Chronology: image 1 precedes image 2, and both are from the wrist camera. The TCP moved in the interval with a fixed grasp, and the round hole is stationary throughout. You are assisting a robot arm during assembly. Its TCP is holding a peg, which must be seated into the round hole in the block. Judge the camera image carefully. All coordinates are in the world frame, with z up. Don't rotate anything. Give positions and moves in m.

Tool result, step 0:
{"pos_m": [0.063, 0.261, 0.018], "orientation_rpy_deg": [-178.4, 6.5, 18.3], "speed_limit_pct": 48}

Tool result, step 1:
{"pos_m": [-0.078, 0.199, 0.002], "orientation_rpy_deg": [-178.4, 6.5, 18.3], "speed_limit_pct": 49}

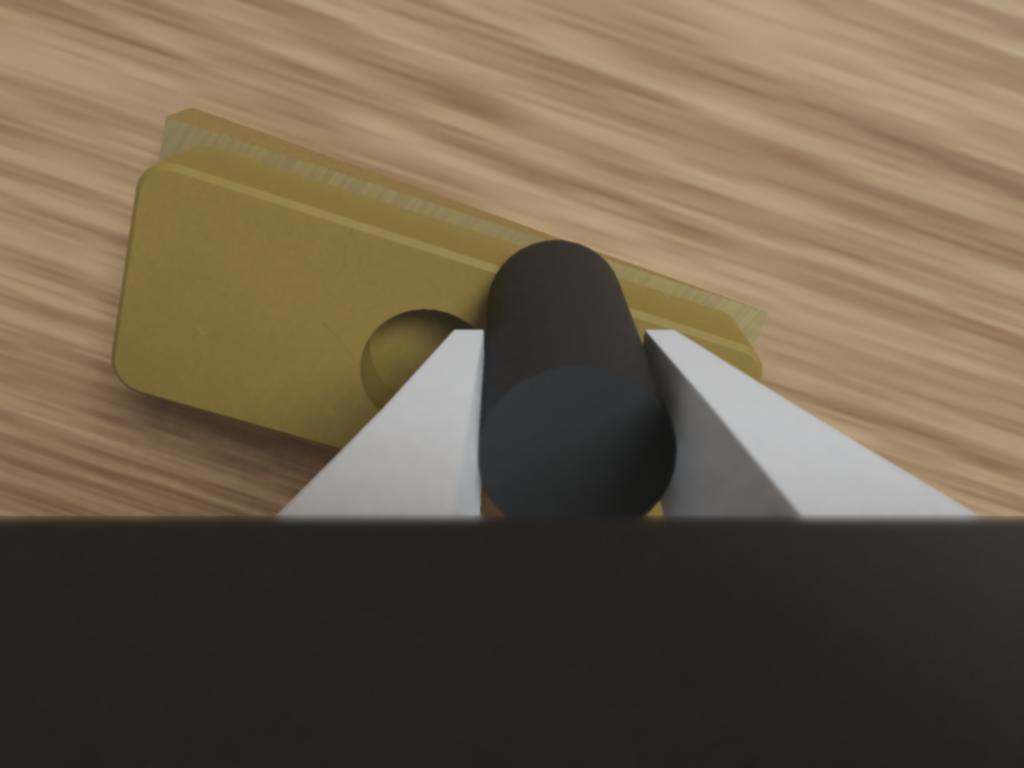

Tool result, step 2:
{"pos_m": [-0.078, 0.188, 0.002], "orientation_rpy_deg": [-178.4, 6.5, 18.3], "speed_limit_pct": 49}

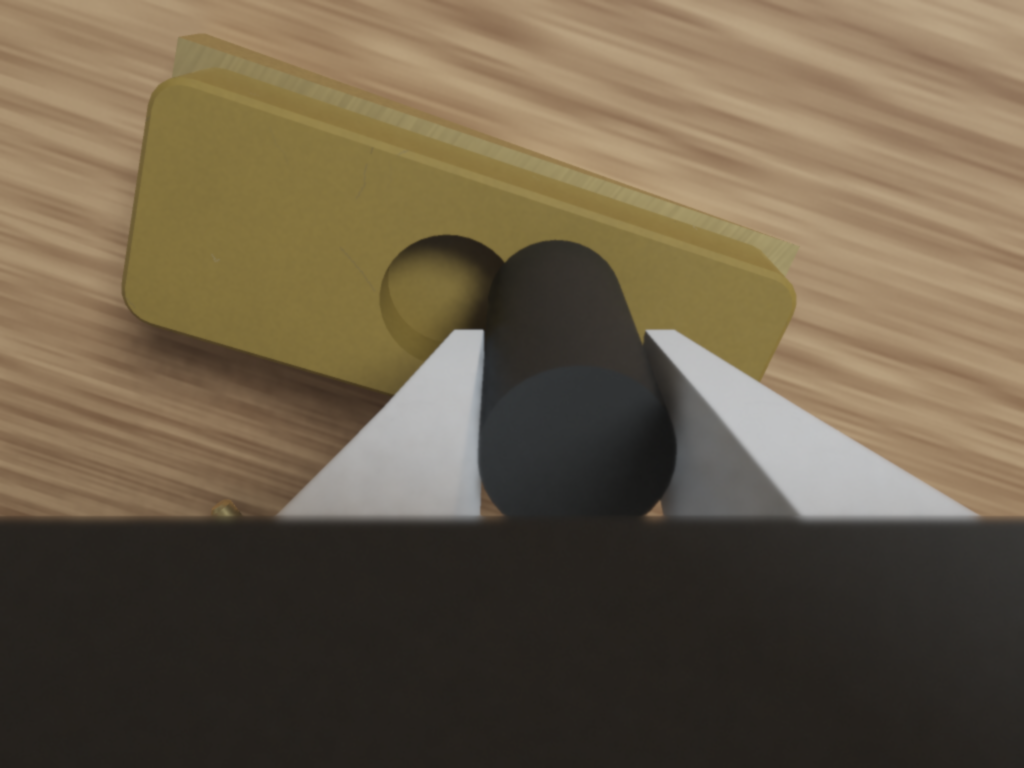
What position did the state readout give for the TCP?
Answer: [-0.078, 0.188, 0.002]
